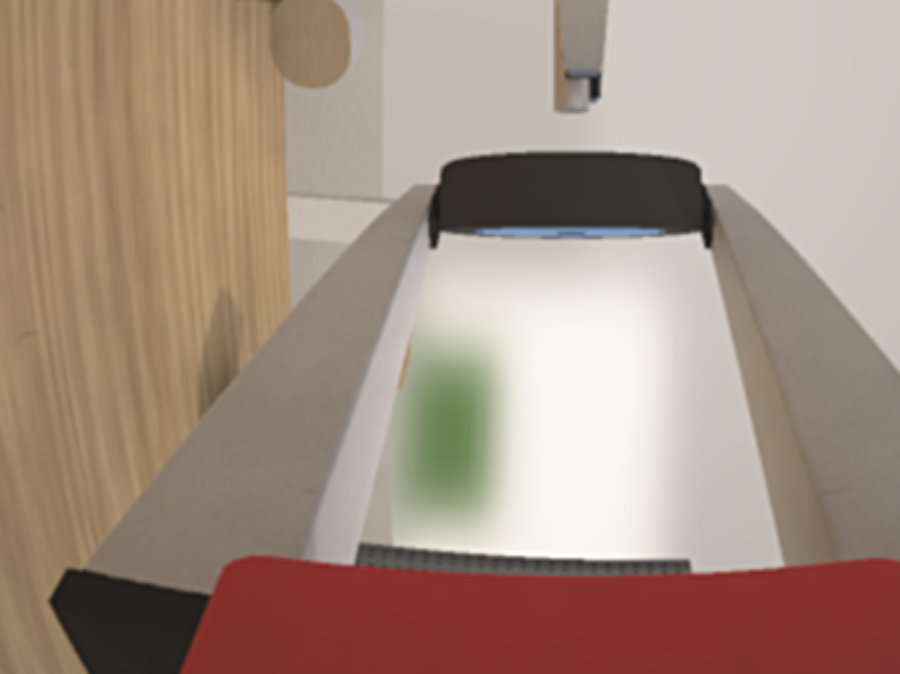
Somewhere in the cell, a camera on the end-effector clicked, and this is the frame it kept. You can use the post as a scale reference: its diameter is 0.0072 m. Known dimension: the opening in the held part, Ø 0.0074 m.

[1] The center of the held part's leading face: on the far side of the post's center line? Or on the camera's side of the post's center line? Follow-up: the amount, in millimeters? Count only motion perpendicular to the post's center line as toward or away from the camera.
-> Hard to tell from this view: somewhere between 7.0 mm to the camera's side and 4.0 mm to the far side. A closer look or another angle would help.
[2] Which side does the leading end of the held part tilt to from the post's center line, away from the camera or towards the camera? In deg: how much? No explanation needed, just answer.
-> 0°
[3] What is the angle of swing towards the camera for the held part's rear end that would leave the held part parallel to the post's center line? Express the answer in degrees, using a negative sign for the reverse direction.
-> 0
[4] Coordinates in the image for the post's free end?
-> (571, 110)
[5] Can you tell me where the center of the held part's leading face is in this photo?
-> (571, 168)
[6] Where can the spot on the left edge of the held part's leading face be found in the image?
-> (442, 167)
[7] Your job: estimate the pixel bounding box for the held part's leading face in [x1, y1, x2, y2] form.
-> [440, 150, 701, 181]
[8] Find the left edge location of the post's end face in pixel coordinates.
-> (553, 110)
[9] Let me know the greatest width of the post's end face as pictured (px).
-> 35 px
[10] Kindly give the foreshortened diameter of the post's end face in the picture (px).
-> 6 px
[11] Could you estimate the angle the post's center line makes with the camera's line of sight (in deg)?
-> 79°
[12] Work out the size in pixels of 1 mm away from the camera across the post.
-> 0.9
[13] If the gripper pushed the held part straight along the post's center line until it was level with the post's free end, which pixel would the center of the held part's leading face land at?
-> (570, 110)
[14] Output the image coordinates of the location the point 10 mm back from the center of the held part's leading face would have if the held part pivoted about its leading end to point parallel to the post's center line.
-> (571, 218)
